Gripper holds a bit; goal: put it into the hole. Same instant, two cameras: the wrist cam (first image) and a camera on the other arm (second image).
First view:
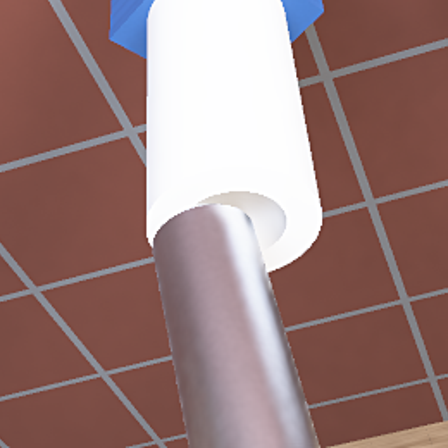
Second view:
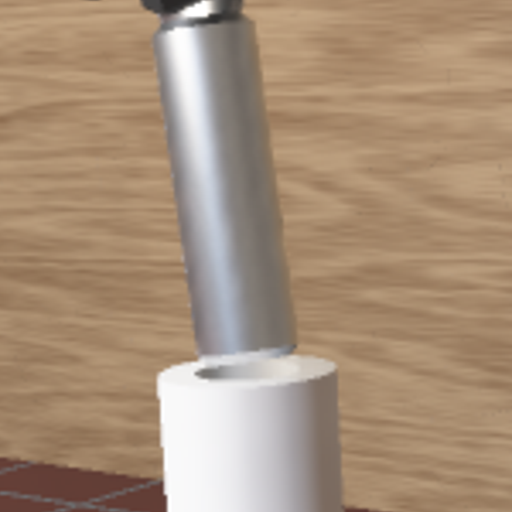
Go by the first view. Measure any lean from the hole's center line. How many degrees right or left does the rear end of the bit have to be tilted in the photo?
8° left.
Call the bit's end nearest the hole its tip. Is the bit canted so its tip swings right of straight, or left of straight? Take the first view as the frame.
Left
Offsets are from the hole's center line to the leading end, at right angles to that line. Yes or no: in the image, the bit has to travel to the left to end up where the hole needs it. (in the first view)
No
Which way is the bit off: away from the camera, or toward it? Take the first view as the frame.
toward
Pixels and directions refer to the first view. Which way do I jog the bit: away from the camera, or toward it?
away
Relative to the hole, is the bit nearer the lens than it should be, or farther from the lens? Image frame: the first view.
Nearer
